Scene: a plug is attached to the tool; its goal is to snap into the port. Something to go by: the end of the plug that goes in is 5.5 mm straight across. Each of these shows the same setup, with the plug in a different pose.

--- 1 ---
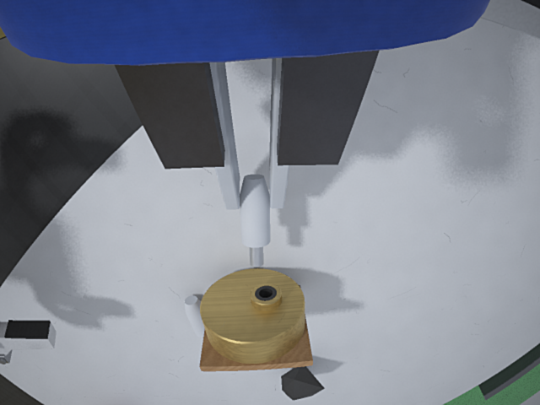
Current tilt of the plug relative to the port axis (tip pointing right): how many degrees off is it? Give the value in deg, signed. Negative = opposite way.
-4

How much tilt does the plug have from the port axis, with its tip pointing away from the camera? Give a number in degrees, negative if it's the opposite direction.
-7

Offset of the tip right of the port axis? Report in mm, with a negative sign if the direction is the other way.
-2.3

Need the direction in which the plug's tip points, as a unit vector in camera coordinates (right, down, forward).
[0.01, 0.94, 0.34]

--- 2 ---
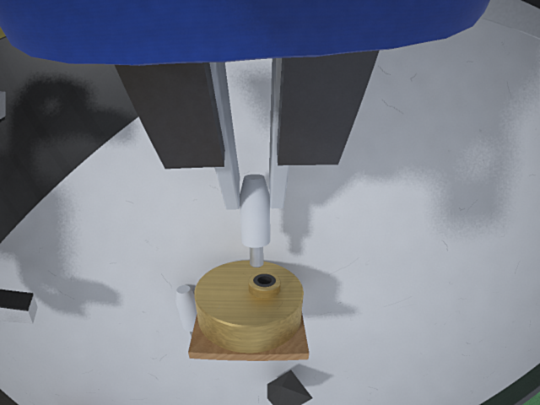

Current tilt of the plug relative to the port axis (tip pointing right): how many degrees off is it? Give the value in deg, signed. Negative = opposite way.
+2

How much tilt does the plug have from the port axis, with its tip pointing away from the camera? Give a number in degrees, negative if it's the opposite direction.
-1

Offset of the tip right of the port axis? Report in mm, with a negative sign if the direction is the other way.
-3.2

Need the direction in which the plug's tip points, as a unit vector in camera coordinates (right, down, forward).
[0.01, 0.94, 0.34]

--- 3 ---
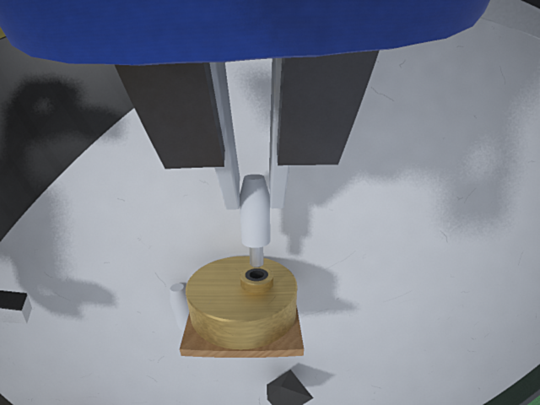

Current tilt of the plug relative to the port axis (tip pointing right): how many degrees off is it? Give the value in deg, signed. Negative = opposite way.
0

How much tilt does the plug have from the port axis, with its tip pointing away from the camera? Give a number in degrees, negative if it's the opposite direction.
0

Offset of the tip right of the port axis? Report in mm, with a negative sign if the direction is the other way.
+0.2

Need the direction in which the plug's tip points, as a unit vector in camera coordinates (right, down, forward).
[0.01, 0.94, 0.34]

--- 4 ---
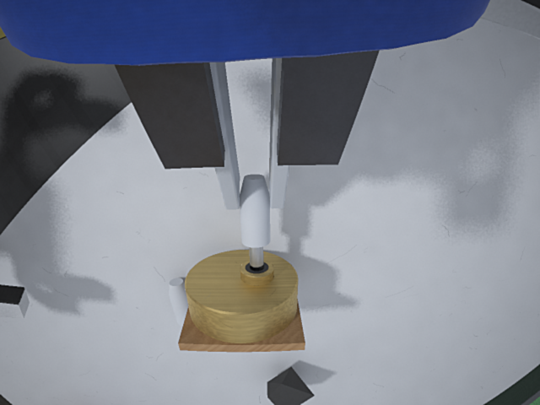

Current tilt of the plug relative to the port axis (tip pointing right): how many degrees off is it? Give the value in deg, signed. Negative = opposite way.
0

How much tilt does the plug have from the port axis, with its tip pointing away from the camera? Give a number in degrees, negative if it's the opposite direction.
0

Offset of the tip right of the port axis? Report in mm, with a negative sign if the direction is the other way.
0.0

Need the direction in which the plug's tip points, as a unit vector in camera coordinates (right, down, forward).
[0.01, 0.94, 0.34]

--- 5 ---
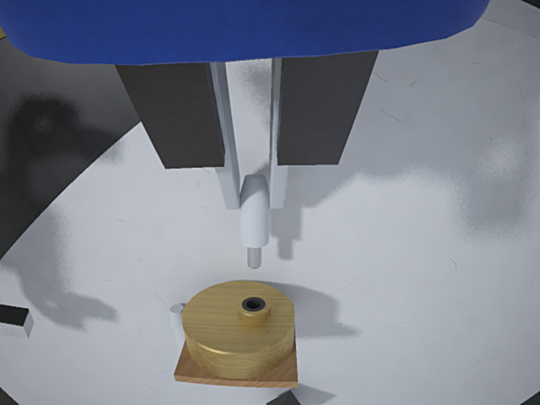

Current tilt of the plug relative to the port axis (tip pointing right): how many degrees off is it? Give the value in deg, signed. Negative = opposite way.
-2

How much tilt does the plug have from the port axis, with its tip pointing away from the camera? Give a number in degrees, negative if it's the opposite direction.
-2

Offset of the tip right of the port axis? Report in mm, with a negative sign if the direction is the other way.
+1.0

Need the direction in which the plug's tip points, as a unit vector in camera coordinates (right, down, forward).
[-0.02, 0.95, 0.30]

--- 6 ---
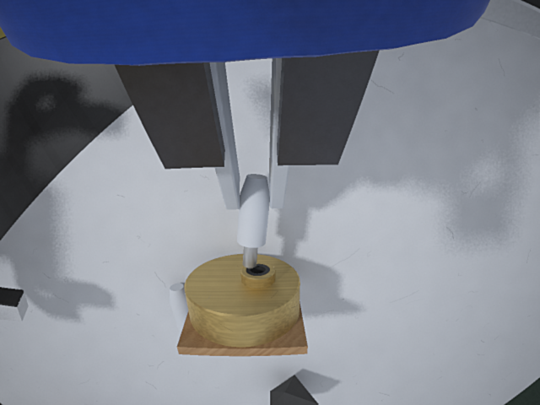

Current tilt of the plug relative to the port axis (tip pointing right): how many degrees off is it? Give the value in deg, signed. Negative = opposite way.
-7

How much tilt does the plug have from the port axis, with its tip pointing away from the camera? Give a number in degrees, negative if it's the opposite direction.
+1

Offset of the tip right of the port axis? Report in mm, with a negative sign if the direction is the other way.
-3.3

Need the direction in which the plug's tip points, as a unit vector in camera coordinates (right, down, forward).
[-0.09, 0.95, 0.30]

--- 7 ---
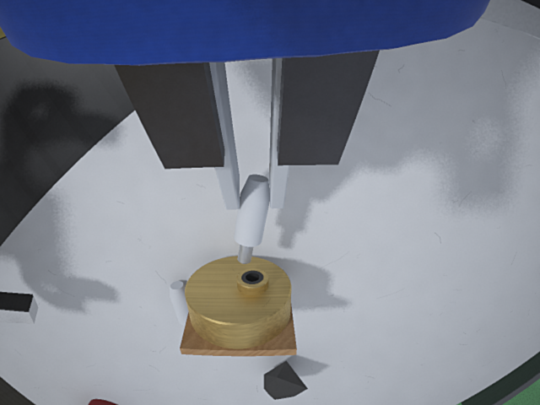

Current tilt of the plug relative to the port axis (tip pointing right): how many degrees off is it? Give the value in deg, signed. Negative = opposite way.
-11

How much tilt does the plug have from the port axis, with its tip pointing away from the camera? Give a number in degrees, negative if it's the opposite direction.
+1

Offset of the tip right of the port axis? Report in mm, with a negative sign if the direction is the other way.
-3.1

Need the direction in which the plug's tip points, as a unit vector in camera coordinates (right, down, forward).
[-0.17, 0.90, 0.41]

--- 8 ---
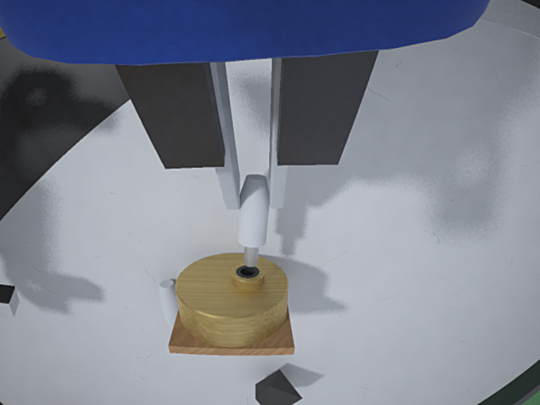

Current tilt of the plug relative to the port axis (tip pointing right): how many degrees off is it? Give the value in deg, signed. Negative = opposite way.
-3

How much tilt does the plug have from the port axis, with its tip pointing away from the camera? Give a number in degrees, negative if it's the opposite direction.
0

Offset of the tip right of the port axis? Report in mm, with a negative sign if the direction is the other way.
+1.2

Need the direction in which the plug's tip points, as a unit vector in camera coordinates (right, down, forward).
[-0.07, 0.94, 0.34]
